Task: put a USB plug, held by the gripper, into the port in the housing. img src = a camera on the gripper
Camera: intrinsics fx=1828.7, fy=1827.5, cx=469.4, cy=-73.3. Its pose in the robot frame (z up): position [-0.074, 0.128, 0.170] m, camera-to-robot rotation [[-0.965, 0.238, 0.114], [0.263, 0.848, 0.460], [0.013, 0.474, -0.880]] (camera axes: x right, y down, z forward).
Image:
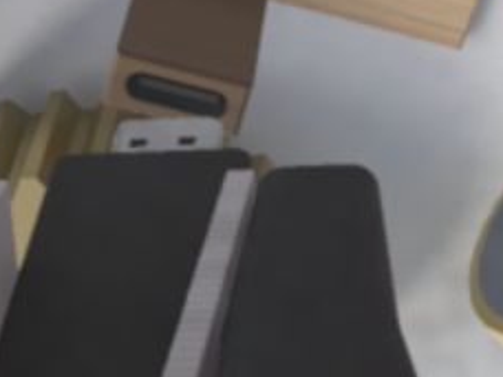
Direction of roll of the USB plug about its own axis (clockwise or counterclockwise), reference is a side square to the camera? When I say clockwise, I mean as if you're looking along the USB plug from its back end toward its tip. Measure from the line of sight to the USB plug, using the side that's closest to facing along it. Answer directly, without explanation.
Counterclockwise
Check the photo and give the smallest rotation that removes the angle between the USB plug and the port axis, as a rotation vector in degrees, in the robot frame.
[0, 0, 0]
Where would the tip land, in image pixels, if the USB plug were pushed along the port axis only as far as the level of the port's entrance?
[182, 77]
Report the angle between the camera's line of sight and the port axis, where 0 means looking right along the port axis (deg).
34°
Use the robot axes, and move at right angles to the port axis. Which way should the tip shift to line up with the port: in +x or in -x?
+x
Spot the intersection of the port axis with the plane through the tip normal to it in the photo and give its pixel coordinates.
[164, 149]
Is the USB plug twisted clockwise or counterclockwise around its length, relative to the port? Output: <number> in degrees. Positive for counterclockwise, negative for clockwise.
20
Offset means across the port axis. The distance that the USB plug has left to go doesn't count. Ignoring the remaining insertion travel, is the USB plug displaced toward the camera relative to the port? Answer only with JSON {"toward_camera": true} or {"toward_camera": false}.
{"toward_camera": true}
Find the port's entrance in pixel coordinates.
[176, 95]
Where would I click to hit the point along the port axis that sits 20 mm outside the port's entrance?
[141, 251]
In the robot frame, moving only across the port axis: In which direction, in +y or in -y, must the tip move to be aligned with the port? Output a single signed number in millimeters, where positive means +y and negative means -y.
1.6
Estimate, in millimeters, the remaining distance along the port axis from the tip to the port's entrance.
7.5 mm
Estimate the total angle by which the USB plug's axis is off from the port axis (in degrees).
0°
